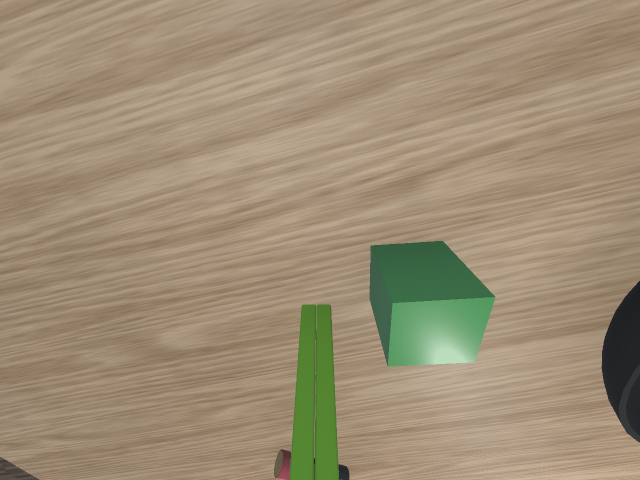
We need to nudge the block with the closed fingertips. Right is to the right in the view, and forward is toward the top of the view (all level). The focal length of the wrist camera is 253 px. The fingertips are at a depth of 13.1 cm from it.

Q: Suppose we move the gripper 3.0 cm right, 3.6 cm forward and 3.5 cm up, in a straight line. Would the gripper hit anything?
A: Yes

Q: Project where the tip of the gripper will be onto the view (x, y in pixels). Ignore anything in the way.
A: (407, 310)

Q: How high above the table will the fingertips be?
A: 4.9 cm

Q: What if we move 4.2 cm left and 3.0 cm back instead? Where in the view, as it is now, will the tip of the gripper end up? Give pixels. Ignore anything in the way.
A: (242, 353)
